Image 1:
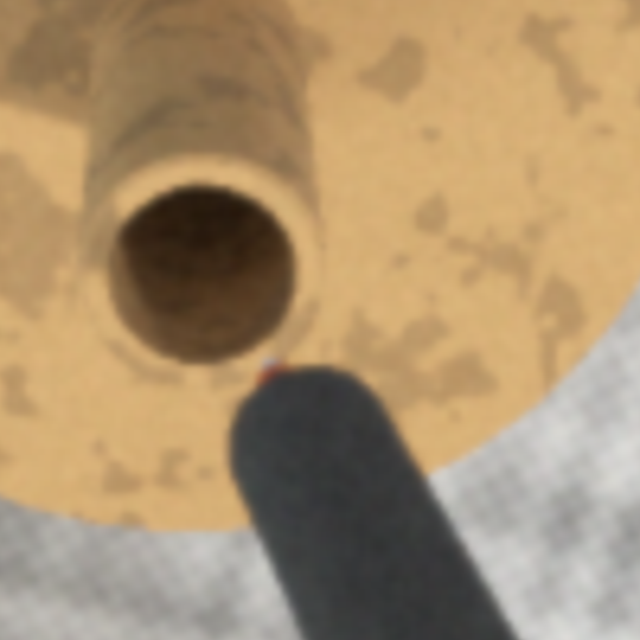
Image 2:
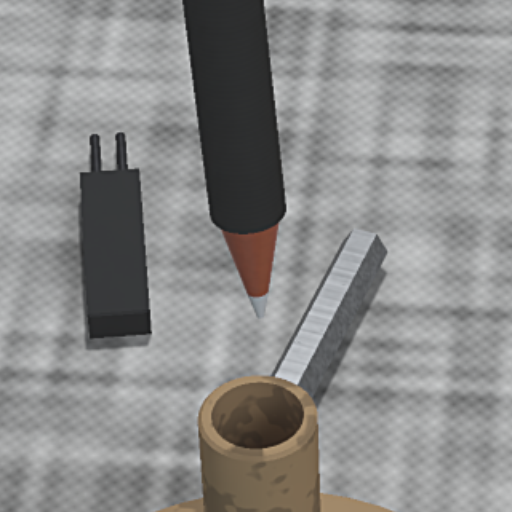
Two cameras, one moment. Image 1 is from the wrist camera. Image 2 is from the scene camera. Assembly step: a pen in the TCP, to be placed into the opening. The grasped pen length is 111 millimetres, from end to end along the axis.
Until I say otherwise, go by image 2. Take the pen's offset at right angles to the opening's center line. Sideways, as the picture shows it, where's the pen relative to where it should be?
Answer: Too far right
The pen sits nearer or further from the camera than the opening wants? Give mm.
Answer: Further, 3 mm.
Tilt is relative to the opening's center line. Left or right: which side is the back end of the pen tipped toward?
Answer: Left
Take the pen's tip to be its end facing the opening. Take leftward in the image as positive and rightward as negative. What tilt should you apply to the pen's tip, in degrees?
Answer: 3°
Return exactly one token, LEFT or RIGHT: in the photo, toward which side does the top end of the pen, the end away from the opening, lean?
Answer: LEFT
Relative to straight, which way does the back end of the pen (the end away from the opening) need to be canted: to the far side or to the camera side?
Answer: Camera side
